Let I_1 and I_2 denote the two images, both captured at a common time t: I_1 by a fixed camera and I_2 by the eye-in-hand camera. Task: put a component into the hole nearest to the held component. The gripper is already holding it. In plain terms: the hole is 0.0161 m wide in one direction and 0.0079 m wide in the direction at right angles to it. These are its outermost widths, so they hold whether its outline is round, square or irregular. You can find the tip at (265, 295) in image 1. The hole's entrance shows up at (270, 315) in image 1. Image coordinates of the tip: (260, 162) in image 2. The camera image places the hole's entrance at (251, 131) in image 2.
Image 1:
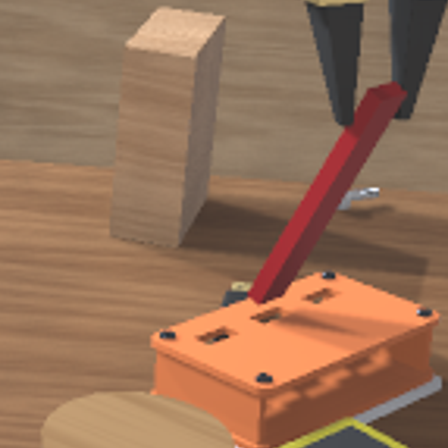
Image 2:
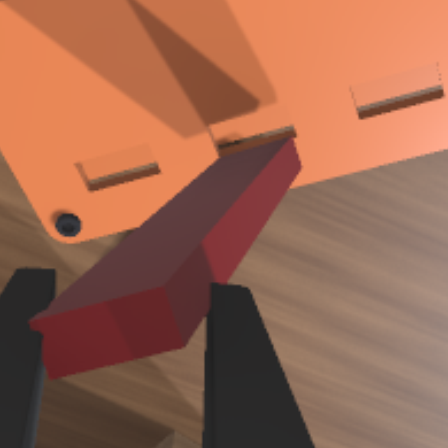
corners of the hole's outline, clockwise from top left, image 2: (205, 126), (286, 104), (297, 136), (218, 157)
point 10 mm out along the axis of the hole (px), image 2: (252, 161)
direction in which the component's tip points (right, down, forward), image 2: [0.25, -0.23, 0.94]
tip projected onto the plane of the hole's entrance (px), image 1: (264, 313)
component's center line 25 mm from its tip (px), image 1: (294, 246)
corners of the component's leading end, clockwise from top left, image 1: (246, 294), (272, 284), (283, 295), (258, 306)
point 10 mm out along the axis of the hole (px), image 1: (272, 289)

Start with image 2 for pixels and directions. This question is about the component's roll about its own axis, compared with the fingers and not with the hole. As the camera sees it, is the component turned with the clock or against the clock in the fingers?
against

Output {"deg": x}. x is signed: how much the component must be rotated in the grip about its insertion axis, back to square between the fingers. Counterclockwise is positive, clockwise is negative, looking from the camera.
{"deg": -24}
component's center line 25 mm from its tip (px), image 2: (237, 188)
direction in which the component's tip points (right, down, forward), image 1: [-0.34, 0.69, 0.63]

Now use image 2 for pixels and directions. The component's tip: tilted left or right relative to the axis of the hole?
right

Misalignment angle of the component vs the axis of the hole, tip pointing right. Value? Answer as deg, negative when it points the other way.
9
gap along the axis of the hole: 7.4 mm

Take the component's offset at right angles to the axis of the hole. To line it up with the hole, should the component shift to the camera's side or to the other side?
the camera's side

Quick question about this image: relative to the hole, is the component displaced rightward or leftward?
It's displaced rightward.

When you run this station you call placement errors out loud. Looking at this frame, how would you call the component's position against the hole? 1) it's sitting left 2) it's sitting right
2

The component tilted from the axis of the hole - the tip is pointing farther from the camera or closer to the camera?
farther

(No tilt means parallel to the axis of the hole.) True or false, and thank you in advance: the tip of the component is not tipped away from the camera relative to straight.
False
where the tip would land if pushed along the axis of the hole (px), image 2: (259, 140)

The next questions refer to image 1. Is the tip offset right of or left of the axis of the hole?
left

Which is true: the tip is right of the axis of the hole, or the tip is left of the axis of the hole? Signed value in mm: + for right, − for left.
-2.5
